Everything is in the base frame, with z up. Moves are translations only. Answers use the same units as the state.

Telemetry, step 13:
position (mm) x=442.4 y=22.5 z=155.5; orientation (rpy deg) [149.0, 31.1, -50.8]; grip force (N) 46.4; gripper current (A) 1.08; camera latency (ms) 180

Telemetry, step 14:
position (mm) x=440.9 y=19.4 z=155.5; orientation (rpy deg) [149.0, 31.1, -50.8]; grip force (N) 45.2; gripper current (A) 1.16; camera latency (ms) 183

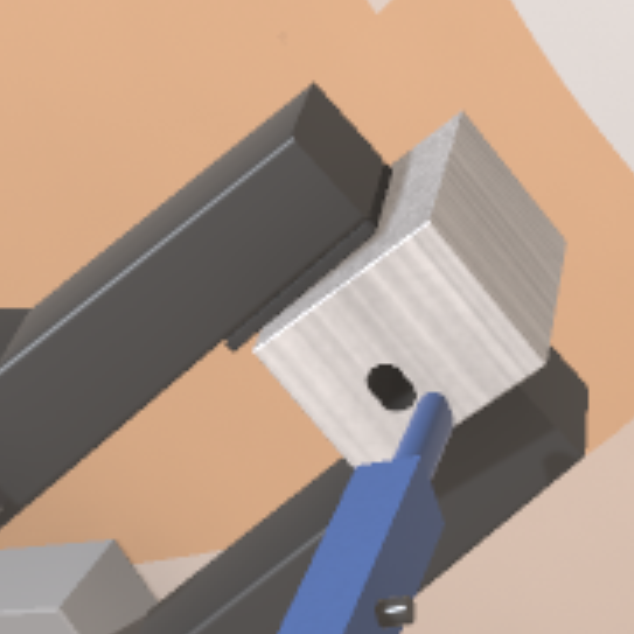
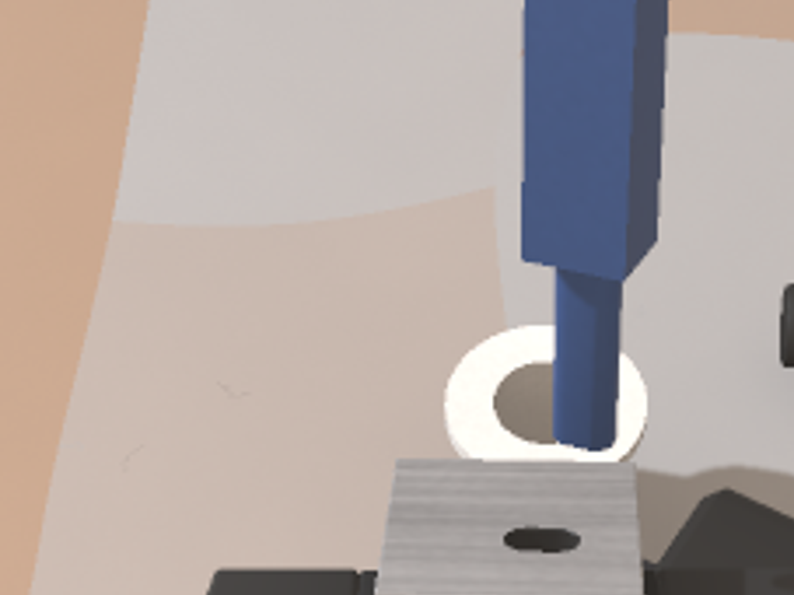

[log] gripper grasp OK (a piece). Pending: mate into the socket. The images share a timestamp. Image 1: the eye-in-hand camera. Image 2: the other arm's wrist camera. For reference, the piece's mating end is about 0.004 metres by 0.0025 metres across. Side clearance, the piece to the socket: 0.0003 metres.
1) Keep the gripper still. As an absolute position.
x=440.9 y=19.4 z=155.5
